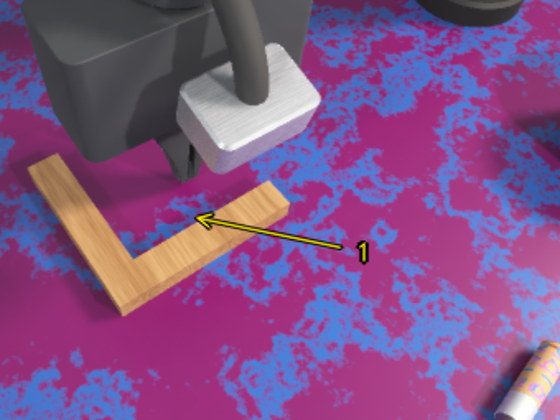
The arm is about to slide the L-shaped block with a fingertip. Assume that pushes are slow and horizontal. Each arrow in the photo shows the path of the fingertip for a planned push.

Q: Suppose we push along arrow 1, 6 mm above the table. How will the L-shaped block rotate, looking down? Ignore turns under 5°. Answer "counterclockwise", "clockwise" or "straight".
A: counterclockwise
